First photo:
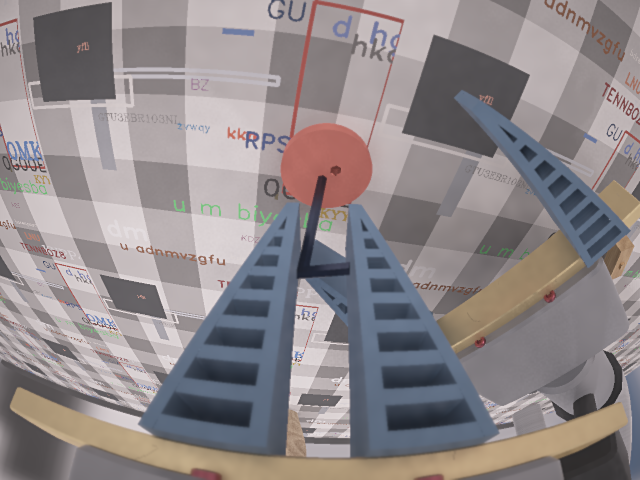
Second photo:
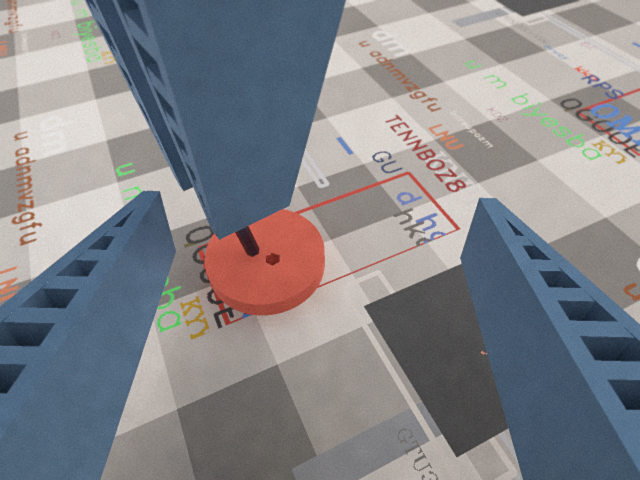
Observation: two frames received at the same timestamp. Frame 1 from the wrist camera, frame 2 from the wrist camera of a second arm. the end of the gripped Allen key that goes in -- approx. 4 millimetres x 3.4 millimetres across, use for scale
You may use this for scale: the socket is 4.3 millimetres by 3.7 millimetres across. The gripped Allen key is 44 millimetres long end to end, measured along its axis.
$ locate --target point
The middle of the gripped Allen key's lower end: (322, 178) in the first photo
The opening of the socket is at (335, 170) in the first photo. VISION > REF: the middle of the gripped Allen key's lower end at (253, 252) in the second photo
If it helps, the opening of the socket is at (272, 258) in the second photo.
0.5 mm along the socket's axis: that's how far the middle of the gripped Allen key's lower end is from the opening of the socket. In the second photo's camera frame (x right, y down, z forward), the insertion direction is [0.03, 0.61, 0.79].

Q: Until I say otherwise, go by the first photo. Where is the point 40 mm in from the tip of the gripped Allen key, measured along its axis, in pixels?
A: (303, 267)
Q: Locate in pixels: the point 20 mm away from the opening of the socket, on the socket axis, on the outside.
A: (338, 202)
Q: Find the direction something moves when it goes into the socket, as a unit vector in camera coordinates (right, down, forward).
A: [0.00, -0.68, 0.73]
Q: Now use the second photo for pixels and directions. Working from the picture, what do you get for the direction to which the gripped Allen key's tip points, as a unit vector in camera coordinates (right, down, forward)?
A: [0.22, 0.63, 0.75]
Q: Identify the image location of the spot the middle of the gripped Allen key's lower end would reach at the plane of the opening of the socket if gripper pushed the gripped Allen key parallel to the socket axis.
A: (253, 253)
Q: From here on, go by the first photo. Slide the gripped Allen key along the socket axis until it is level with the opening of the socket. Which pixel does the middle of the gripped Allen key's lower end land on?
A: (322, 177)
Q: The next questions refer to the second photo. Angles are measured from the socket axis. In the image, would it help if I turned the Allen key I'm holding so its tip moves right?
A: No
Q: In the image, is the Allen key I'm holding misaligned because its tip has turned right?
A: Yes
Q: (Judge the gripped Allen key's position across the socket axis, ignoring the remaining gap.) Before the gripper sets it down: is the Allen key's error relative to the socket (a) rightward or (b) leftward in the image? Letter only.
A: b
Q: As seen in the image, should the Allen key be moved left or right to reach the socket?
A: Right
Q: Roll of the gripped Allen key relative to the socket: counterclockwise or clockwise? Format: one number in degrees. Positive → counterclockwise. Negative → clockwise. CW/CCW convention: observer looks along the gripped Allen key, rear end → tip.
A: -7
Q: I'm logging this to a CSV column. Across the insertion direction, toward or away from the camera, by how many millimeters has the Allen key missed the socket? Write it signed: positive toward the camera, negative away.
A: -3.3
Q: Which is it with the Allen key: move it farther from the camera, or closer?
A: Move it closer to the camera, 3.3 mm.
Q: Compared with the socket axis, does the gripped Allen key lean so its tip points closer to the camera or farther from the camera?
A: Closer
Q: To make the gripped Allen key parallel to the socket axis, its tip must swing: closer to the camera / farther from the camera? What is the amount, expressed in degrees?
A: Farther, 5 deg
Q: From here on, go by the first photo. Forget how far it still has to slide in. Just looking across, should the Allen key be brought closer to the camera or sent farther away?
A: closer
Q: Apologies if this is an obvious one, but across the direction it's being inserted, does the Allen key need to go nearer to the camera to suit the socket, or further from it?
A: nearer
